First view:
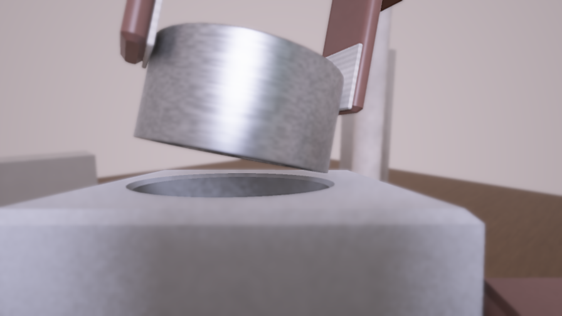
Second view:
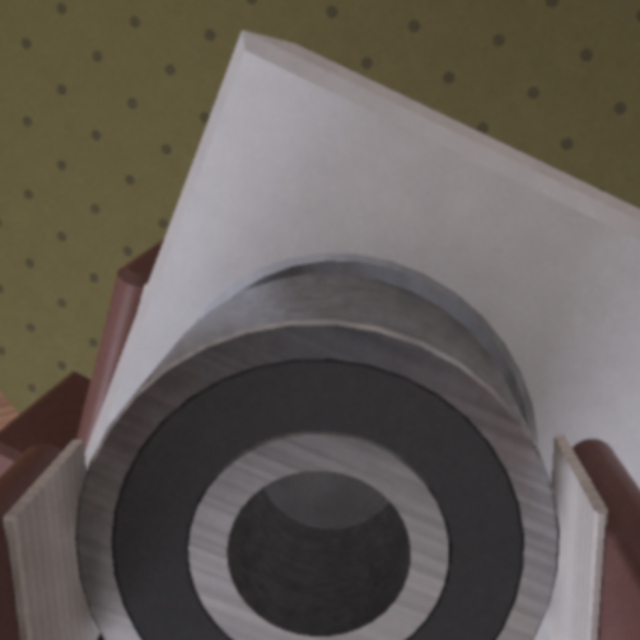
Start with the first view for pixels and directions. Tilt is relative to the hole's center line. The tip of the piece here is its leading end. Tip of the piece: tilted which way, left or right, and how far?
11° to the left
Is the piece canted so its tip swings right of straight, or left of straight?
Left
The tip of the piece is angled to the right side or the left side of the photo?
It is angled to the left side.
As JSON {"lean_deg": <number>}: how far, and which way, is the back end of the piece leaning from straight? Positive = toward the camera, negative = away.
{"lean_deg": -3}
